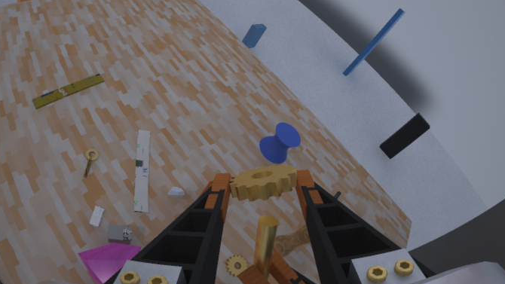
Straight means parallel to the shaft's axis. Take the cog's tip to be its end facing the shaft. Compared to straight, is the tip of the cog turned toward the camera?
Yes

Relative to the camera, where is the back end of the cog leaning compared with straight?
Away from the camera

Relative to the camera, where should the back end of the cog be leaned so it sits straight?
Toward the camera

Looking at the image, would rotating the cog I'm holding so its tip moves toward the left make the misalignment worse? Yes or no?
No

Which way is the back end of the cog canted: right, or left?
It's canted left.

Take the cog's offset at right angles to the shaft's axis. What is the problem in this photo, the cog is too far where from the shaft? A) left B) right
A

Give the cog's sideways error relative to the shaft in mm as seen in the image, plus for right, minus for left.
-3.7 mm

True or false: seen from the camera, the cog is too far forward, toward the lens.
False

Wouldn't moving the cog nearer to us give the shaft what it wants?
Yes

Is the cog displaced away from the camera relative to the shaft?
Yes
